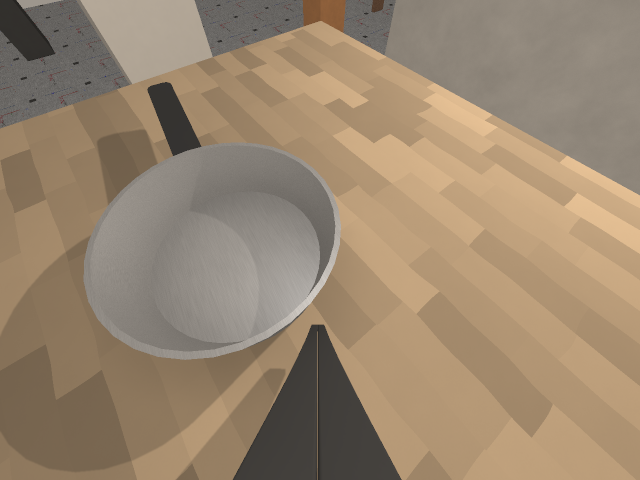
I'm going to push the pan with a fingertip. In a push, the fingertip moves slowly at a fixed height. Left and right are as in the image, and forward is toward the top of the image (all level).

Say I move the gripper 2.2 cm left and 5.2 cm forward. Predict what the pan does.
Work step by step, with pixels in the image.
The push goes from (317, 328) to (287, 250).
In the image, it goes mostly up.
The center of mass is at (229, 239).
The push's line passes right of the center of mass.
Pushing up, right of the center of mass, turns it counterclockwise.
Answer: It slides, and turns counterclockwise by about 15° (seen from above).

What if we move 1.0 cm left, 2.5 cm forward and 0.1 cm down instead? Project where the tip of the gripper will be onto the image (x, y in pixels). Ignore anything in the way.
(303, 287)

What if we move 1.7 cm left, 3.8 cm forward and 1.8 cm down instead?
(295, 278)

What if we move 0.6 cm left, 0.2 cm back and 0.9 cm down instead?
(307, 333)

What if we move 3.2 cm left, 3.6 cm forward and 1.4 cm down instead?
(274, 279)

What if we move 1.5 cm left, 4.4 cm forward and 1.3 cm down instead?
(297, 268)

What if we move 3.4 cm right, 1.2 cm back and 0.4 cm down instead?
(375, 350)

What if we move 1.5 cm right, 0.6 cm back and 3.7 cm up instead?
(350, 326)
